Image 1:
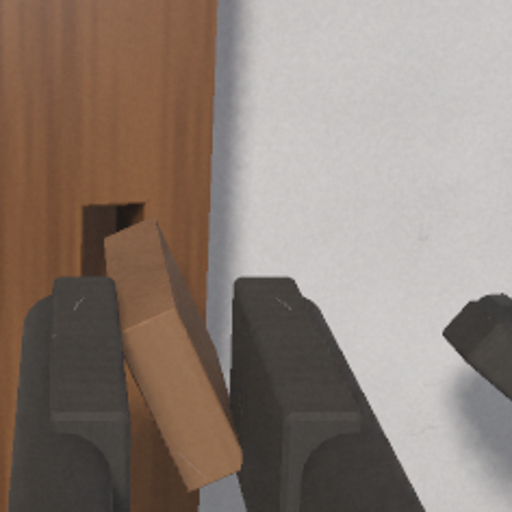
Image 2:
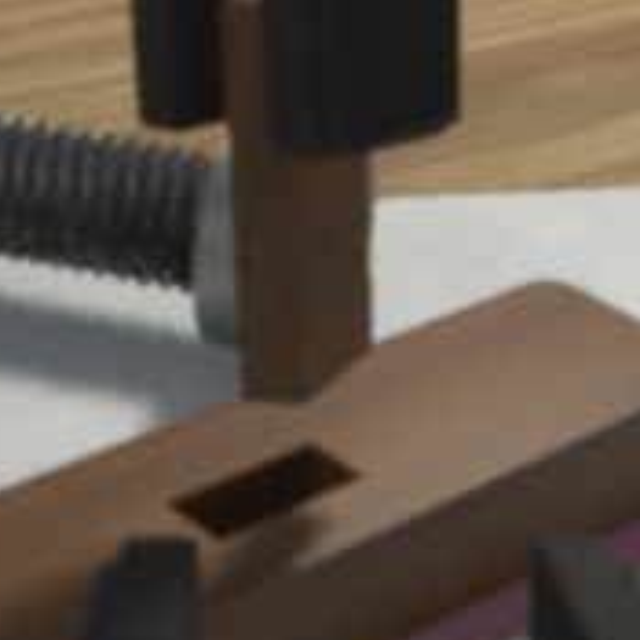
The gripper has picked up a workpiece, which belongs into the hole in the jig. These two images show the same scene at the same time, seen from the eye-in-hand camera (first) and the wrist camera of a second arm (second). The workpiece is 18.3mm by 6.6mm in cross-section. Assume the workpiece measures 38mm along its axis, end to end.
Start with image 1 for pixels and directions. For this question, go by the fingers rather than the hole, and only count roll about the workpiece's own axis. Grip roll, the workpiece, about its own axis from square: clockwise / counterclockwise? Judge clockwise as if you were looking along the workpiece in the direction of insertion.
counterclockwise

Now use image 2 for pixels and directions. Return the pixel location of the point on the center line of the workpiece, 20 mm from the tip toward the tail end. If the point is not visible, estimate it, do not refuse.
(302, 176)

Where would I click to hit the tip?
(309, 374)

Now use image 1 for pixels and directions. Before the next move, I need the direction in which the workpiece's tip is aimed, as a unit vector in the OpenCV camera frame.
[0.00, -0.28, 0.96]

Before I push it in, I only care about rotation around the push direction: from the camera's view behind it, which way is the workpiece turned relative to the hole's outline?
Counterclockwise

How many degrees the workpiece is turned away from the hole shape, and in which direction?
25.0° counterclockwise

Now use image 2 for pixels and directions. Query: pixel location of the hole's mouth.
(266, 489)

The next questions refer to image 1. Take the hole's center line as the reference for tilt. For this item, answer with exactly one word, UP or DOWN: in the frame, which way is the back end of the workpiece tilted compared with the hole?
UP

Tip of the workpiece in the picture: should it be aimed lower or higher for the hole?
higher

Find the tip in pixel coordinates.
(160, 293)

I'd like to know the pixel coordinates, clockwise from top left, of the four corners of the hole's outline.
(84, 207), (145, 204), (142, 348), (82, 352)

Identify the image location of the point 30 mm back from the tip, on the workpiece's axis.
(176, 375)

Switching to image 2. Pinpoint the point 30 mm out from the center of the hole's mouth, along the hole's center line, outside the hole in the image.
(284, 225)

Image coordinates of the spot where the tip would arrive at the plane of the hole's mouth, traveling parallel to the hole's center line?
(300, 490)

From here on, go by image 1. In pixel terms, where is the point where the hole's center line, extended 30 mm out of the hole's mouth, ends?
(178, 364)

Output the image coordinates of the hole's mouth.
(113, 279)

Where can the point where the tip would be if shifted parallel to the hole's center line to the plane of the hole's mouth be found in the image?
(131, 258)

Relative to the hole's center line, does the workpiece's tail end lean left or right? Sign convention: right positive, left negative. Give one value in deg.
-12.3

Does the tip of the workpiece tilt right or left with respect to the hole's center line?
right

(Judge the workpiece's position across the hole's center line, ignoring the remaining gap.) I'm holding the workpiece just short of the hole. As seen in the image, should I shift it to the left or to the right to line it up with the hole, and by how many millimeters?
To the left, 2 mm

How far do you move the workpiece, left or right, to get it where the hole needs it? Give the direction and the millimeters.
2 mm left

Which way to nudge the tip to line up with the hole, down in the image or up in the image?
down

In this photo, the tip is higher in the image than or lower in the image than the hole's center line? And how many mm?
higher, 3 mm

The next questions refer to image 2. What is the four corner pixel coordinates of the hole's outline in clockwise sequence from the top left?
(167, 502), (310, 442), (361, 475), (218, 539)

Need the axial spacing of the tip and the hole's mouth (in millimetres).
14 mm
